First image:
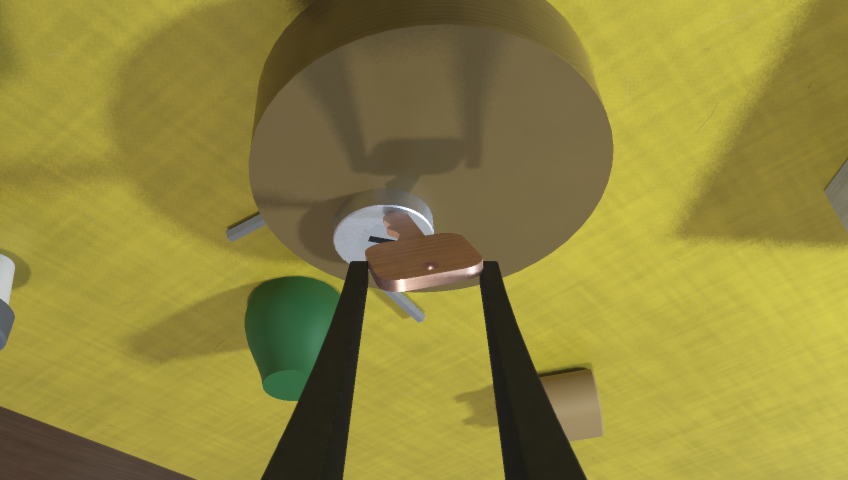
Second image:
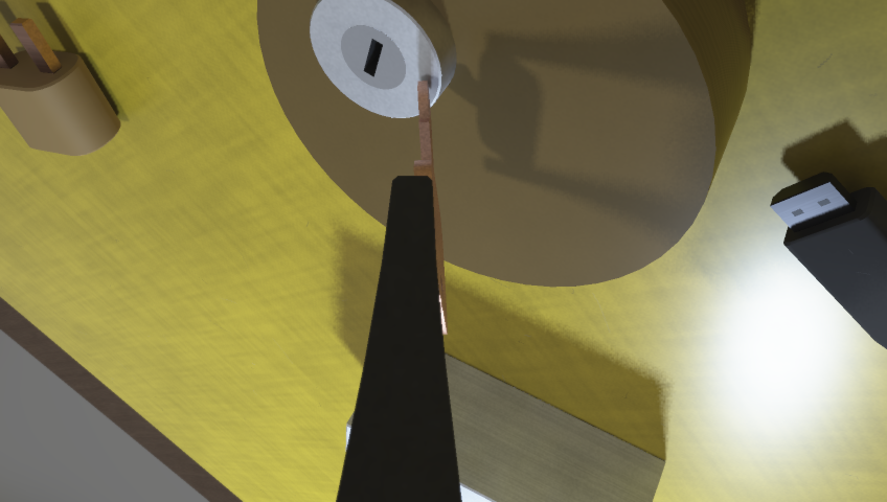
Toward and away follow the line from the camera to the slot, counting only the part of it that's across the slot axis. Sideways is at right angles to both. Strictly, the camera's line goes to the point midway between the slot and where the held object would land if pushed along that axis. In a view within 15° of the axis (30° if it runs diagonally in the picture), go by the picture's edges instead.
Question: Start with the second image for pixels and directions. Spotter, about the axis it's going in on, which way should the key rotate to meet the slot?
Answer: Clockwise
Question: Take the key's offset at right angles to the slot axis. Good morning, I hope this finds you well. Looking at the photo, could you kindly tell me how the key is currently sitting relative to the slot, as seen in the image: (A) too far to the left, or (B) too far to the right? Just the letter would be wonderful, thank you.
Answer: B
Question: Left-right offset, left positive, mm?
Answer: -10.5 mm
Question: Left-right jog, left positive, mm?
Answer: 10.5 mm
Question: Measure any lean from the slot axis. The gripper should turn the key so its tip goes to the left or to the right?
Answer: So the tip goes to the right.
